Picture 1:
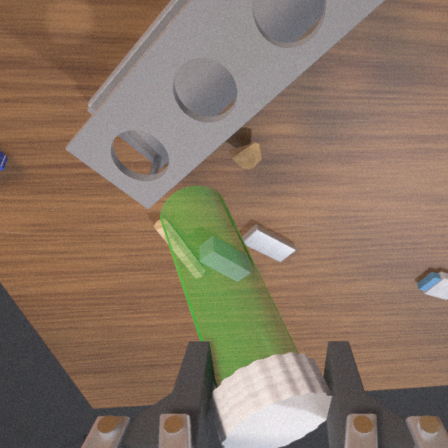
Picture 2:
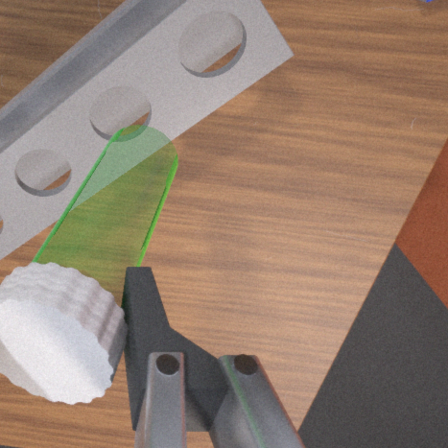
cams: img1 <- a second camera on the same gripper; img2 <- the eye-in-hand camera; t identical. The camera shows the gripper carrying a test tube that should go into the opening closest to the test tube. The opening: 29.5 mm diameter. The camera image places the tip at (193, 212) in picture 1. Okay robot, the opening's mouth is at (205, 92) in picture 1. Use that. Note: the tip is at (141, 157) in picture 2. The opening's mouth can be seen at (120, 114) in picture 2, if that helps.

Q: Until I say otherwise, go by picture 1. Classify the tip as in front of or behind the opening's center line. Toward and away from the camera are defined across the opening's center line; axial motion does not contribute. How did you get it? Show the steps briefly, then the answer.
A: Picture 1: tip at (193, 212), opening at (205, 92)
Picture 2: tip at (141, 157), opening at (120, 114)
Let g be the gap along the axis, d the offset away from picture 1's camera, and s the offset to the right in picture 1
s ≈ 4.8 mm
In picture 1 it looks 42.7 mm out along the axis: 0.43 g + 0.9 d - 0.02 s = 42.7
In picture 2 it looks 16.1 mm out along the axis: 0.47 g - 0.76 d - 0.46 s = 16.1
Solving: g = 65.4 mm, d = 16.3 mm
So: behind
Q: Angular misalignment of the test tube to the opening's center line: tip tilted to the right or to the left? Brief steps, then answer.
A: Tip at (193, 212)
50 mm back along its center line: (232, 308)
If it were straight, that would be at (174, 313)
The difference has a component of 55.4 px to the right
At about 3.17 px/mm, that's 55.4 / 3.17 = 17.5 mm
Its rear end leans asin(17.5 / 50) = 20° that way, so its tip points to the left
So: left
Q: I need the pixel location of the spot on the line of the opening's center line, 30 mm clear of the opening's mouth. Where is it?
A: (198, 125)
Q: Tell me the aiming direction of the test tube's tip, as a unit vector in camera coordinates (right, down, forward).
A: [-0.36, -0.73, 0.59]
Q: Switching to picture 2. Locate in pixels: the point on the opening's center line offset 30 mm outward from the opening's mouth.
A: (127, 147)
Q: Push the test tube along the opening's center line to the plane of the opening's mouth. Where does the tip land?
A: (123, 81)
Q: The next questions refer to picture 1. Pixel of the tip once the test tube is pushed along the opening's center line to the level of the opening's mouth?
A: (208, 127)
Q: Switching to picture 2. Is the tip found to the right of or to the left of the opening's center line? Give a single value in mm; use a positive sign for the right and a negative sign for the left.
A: +4.7
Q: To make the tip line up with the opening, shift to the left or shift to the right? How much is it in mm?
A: 4.7 mm left
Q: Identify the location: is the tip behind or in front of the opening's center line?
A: in front
